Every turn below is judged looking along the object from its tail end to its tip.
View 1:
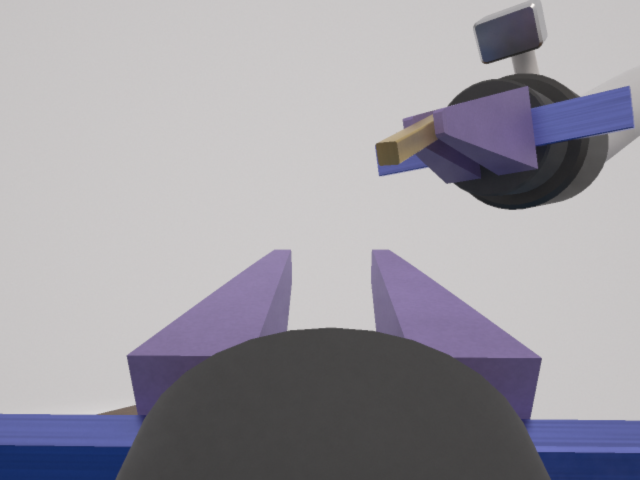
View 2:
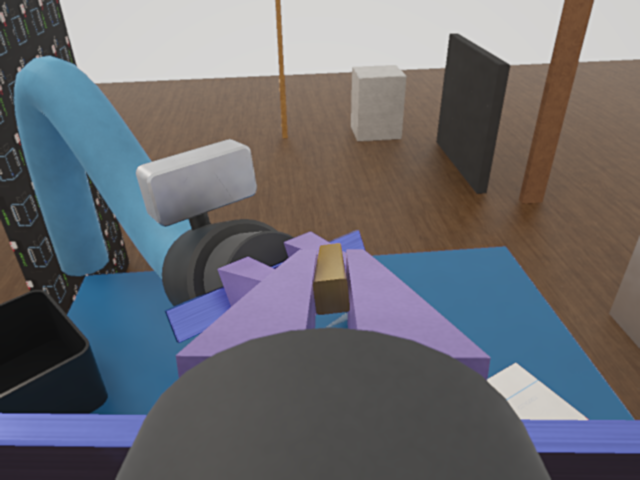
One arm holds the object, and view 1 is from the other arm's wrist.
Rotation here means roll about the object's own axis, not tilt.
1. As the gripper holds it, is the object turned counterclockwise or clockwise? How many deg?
7 deg counterclockwise
